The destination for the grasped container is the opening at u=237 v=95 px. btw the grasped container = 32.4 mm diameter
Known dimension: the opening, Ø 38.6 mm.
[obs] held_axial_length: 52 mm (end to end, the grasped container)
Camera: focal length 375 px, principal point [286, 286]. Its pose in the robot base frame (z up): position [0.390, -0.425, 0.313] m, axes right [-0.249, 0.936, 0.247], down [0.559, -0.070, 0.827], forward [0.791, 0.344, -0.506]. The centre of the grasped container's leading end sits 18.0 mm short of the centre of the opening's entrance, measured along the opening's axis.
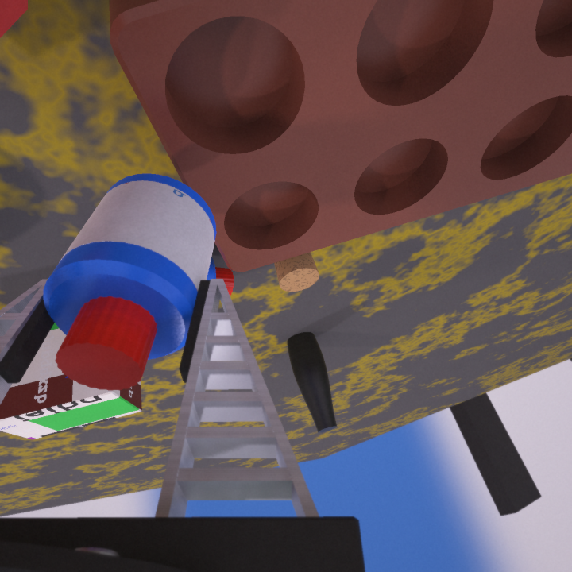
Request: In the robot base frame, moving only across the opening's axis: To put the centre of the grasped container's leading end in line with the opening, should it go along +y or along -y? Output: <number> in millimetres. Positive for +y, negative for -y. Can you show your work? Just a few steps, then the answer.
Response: Move right ≈ 27.8 mm, along [-0.22, 0.98, 0.00]
Move to the far side ≈ -25.0 mm, along [0.98, 0.22, 0.00]
y: 27.8 × 0.98 + -25.0 × 0.22 = 21.7 mm
Answer: 21.7

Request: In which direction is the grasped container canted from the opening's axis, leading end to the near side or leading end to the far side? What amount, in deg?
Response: far side, 15°

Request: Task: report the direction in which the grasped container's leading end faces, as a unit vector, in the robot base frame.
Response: [0.19, 0.30, -0.94]

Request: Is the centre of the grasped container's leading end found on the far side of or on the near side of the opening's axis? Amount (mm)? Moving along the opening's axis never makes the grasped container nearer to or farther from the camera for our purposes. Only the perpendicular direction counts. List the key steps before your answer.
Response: Leading end at [162, 221], opening at [237, 95]
Gap along the axis ≈ 18.0 mm
Pushed straight in, it lands at [157, 179]
Its miss has a component of 73.1 px to the far side
Scale that way ≈ 2.92 px/mm
Offset = 73.1 / 2.92 = 25.0 mm
Answer: far side, 25.0 mm

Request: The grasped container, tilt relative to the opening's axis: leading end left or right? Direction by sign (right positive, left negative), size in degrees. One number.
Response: 14

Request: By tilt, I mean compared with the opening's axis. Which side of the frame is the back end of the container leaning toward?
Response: Left

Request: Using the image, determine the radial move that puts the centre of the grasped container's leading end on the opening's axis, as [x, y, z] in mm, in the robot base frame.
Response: [-30.5, 21.7, 0.0]

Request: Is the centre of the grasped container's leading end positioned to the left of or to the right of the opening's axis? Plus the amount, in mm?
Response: left, 27.8 mm

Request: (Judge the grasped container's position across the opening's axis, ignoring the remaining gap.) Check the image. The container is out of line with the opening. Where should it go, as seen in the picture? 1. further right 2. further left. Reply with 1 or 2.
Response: 1
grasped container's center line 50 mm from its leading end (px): [102, 361]
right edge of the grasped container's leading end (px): [209, 220]
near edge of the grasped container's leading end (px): [152, 177]
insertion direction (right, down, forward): [-0.25, -0.83, 0.51]
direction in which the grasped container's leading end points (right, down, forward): [0.00, -0.69, 0.73]
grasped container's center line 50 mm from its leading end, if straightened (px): [179, 382]
